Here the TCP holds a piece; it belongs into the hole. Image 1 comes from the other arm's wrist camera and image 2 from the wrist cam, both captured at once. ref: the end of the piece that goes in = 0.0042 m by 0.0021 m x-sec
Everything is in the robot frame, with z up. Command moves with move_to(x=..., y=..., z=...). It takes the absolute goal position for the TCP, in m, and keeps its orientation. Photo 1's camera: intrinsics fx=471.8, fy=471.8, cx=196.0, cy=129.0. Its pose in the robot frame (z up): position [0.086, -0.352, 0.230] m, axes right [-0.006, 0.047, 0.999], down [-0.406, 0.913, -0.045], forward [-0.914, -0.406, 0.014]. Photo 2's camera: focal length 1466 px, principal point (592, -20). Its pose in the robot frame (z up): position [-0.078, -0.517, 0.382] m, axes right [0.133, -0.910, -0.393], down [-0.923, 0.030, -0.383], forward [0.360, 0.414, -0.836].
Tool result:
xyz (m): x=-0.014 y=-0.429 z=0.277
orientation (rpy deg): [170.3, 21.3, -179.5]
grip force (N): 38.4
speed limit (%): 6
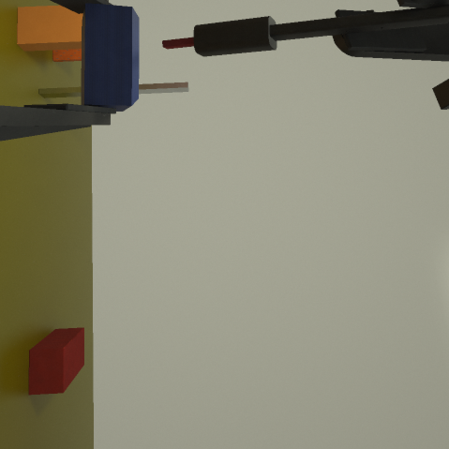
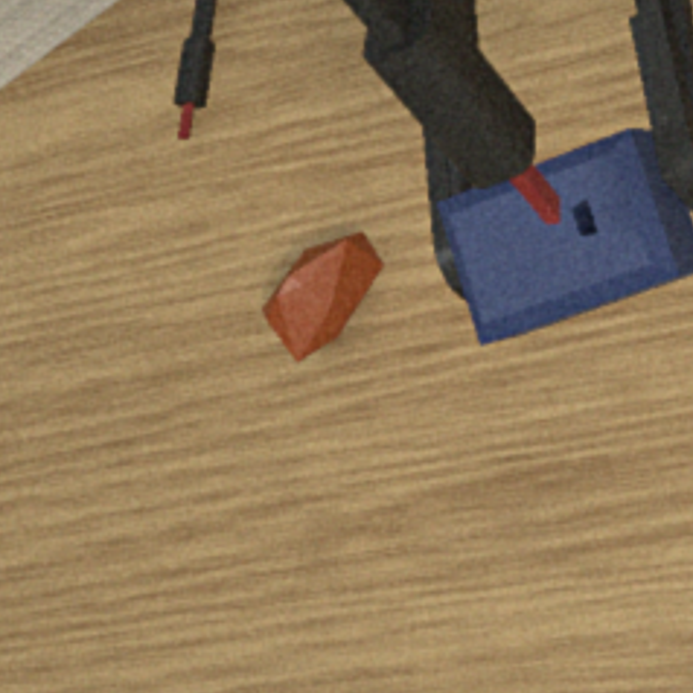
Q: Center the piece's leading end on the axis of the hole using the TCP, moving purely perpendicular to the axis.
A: move_to(x=-0.015, y=-0.429, z=0.277)
